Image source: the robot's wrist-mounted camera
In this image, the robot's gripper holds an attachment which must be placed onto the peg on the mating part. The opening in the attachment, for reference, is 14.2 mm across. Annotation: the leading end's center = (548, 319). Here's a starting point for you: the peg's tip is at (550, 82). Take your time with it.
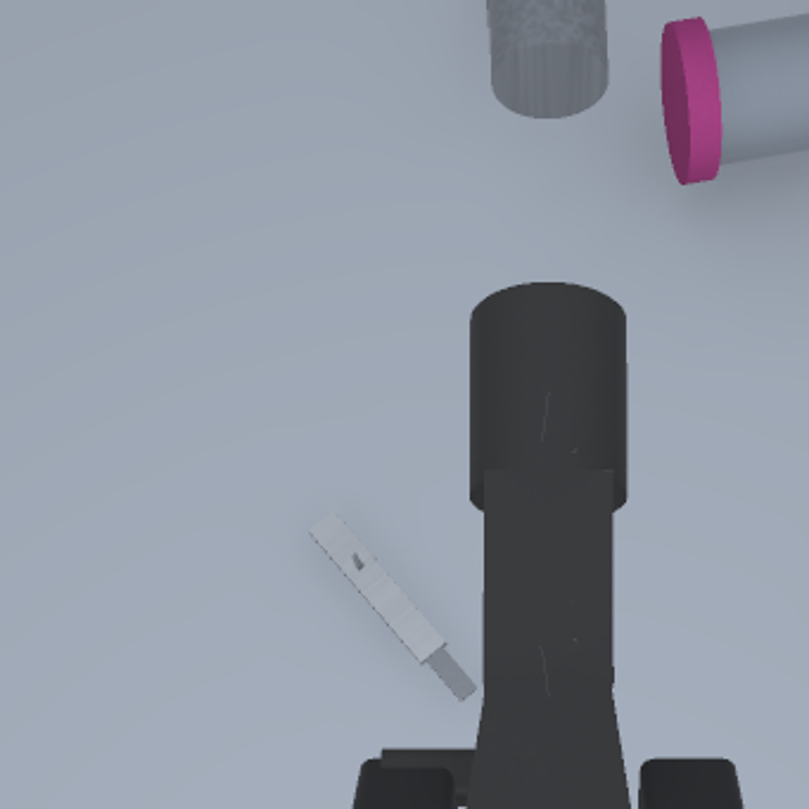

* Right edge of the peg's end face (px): (608, 79)
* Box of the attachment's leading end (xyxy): [470, 280, 626, 354]
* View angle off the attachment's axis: 64°
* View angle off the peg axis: 56°
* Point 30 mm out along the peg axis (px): (559, 326)
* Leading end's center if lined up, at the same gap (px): (559, 309)
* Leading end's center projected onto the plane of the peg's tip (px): (539, 96)
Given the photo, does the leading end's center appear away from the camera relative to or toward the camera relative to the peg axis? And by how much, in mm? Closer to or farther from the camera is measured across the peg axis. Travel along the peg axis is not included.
Away, 2.5 mm
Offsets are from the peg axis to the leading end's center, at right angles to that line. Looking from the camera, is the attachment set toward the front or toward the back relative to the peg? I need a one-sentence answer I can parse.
It is set toward the back.
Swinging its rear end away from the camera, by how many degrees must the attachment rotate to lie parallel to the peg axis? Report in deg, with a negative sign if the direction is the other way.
0
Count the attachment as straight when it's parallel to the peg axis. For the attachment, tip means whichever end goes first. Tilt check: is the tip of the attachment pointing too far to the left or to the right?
right
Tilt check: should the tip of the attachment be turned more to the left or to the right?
left
